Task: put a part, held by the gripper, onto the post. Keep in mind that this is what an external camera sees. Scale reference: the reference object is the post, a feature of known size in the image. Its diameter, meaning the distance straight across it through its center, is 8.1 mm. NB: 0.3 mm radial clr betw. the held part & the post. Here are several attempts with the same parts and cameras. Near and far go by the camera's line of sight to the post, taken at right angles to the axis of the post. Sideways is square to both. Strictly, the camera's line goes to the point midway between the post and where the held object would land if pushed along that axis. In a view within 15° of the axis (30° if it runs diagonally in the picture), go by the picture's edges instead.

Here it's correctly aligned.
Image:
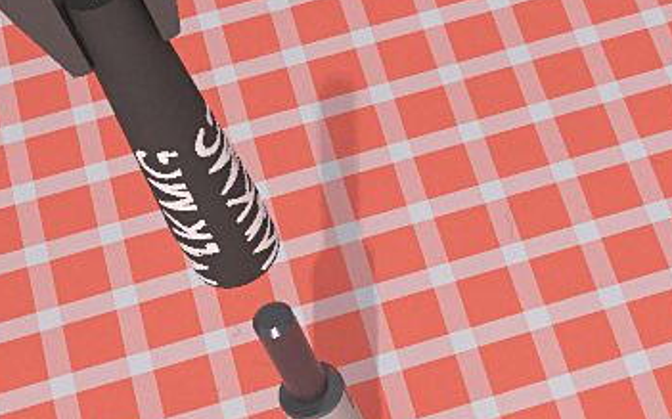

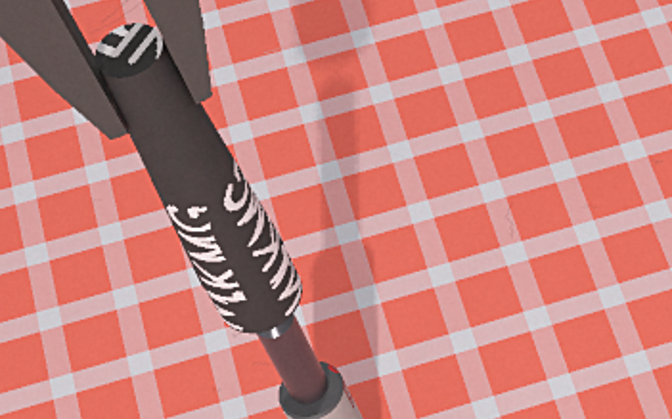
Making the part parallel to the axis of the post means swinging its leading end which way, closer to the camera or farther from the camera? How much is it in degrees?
0°
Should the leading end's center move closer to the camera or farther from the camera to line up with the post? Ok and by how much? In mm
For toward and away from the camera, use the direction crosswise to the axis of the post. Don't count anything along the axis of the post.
0.0 mm
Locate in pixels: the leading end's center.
[260, 296]
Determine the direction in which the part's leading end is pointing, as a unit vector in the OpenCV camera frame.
[0.16, 0.58, 0.80]
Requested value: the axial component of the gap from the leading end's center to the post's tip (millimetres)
7.5 mm

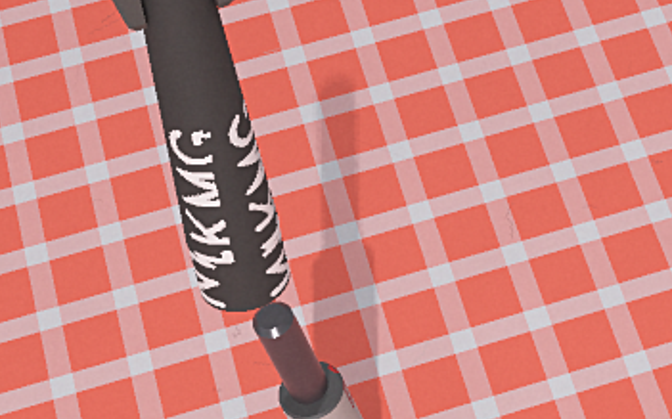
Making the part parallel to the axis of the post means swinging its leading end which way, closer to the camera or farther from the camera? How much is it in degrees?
Farther, 11°
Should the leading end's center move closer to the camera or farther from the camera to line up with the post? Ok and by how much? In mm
Farther, 3.9 mm
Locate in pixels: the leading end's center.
[245, 281]
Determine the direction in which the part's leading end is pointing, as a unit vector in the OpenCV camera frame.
[0.08, 0.77, 0.63]
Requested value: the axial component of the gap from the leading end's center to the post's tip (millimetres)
19.2 mm

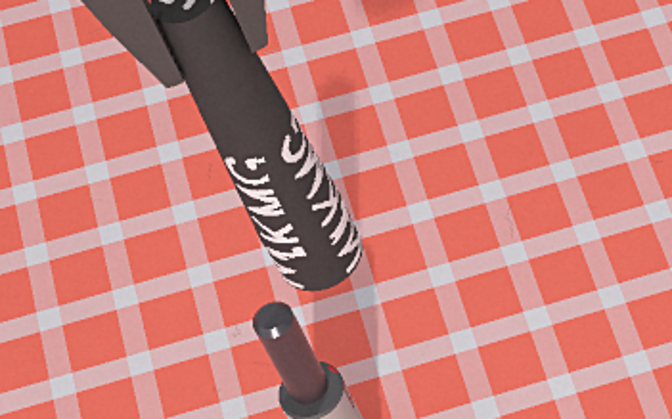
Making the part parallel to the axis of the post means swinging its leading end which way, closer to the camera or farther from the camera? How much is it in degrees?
Farther, 2°
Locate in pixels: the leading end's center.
[320, 254]
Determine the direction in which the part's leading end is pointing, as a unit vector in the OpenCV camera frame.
[0.20, 0.58, 0.79]
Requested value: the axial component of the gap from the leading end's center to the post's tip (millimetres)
10.7 mm

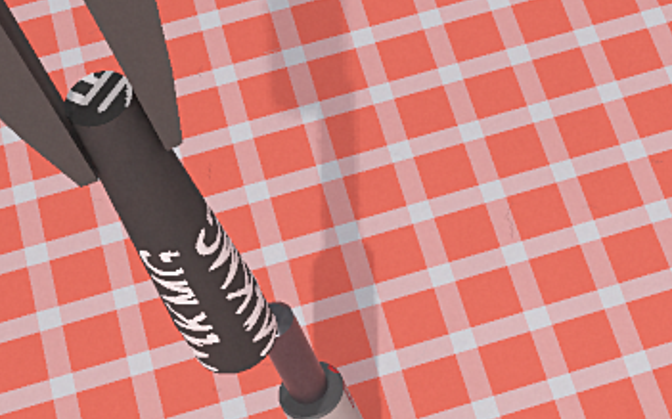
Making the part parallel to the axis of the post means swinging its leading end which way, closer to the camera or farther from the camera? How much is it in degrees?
0°
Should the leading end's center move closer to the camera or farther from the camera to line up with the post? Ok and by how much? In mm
Farther, 3.1 mm
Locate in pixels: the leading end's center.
[235, 336]
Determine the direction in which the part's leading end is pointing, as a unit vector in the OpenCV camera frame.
[0.16, 0.58, 0.80]
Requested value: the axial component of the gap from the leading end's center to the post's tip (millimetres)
4.4 mm

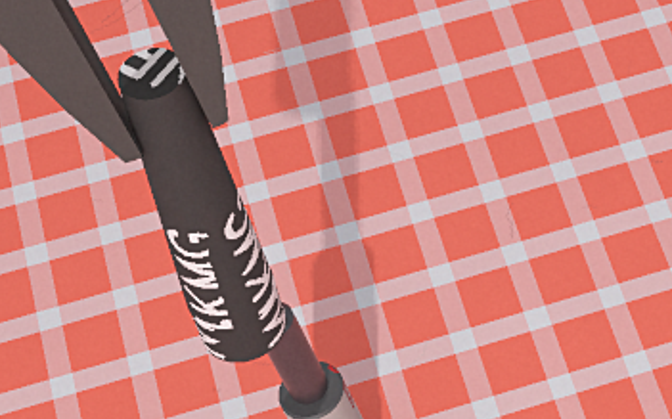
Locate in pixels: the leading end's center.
[243, 326]
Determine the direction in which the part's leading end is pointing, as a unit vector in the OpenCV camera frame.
[0.07, 0.61, 0.79]
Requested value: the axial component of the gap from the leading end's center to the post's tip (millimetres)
0.9 mm

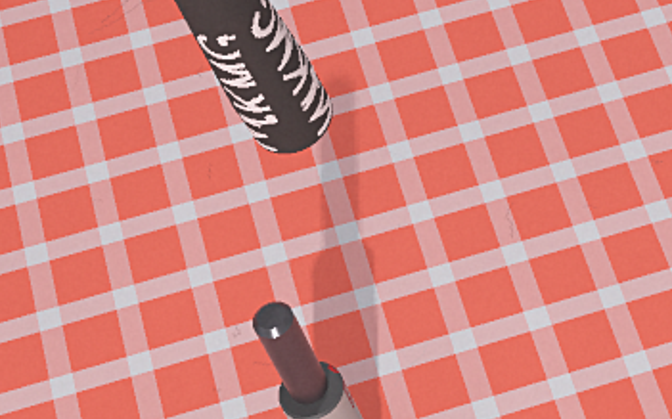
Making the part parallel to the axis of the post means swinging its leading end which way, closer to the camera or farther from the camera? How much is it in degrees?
Closer, 5°
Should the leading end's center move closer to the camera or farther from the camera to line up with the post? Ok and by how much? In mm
Closer, 26.5 mm
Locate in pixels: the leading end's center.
[291, 117]
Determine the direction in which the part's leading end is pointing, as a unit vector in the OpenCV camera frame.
[0.19, 0.47, 0.86]
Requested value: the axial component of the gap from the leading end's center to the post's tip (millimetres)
19.0 mm

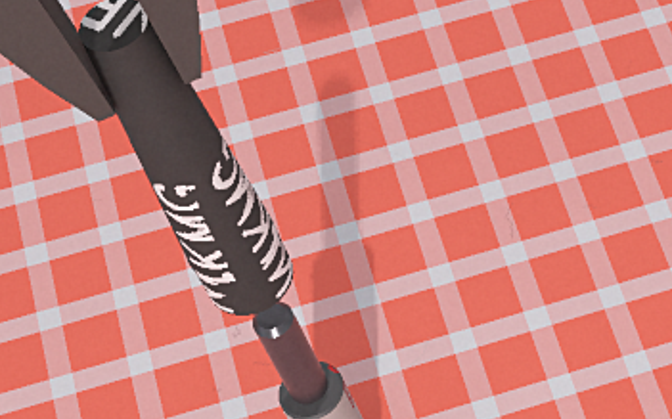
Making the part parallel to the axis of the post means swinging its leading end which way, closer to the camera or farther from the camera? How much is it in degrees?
0°
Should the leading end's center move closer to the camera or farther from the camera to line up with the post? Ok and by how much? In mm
0.0 mm
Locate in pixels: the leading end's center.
[250, 278]
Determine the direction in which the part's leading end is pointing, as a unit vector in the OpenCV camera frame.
[0.16, 0.58, 0.80]
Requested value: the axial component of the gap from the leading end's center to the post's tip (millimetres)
13.9 mm
